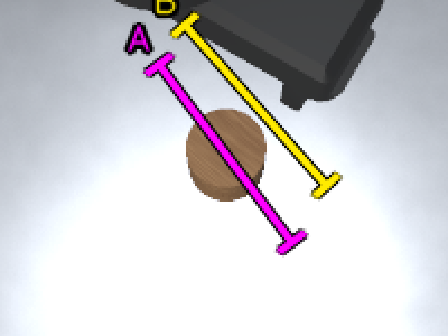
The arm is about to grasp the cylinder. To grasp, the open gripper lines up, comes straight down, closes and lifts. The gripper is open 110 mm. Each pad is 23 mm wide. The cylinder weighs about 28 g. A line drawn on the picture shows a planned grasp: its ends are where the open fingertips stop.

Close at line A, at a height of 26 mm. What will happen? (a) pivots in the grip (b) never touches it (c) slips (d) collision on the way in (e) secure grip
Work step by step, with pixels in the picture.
Open fingertips: [159, 64] and [291, 242]
Way in: clear.
The fingers overlap it by 14 mm from their tips.
Width at the pads: 38 mm
Once gripped, the pads press on it head-on.
Weight: about 28 g
Center of mass: [226, 156], 0 mm horizontally from the middle of where it's gripped
The pads can hold that.
Answer: e
